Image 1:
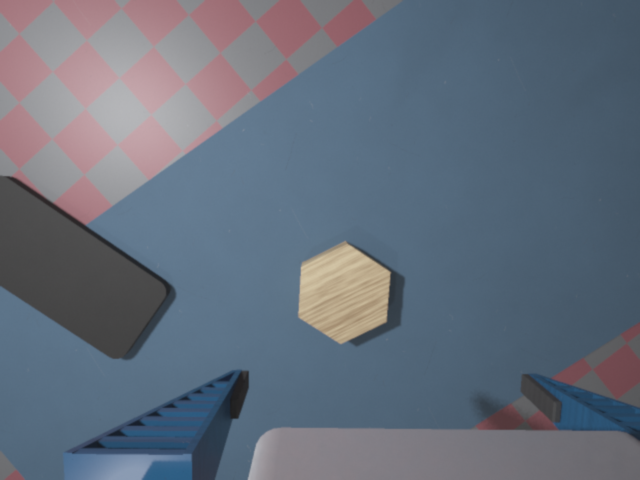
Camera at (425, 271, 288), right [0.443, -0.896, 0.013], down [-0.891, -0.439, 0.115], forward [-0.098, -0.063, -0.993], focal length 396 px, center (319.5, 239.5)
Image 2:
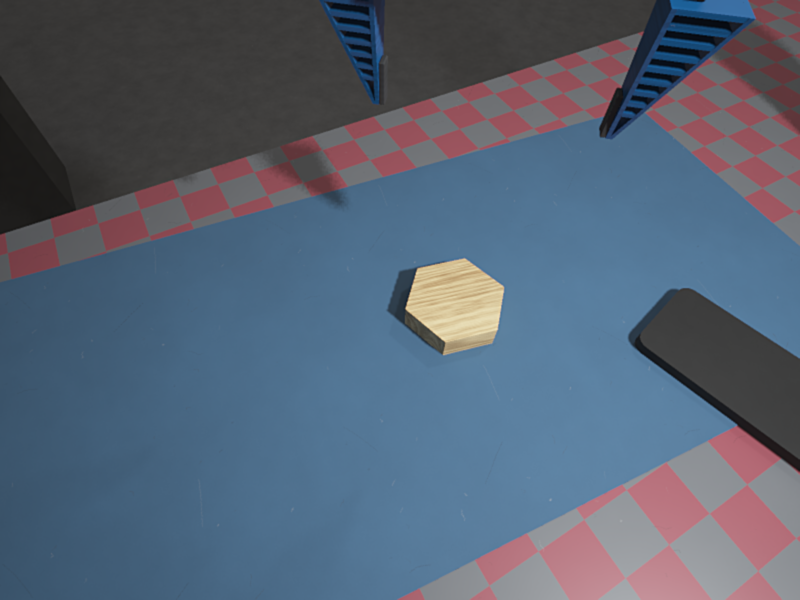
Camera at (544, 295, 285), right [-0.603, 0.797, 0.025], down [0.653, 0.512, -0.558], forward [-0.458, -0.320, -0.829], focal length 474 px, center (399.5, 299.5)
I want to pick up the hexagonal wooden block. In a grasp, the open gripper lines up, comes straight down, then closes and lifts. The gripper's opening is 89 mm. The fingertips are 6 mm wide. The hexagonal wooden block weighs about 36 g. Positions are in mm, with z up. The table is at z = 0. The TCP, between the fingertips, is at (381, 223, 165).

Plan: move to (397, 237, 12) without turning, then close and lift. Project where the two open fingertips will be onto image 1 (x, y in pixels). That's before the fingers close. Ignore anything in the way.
(277, 249) and (403, 251)

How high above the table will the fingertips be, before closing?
12 mm

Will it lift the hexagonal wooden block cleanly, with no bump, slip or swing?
No.
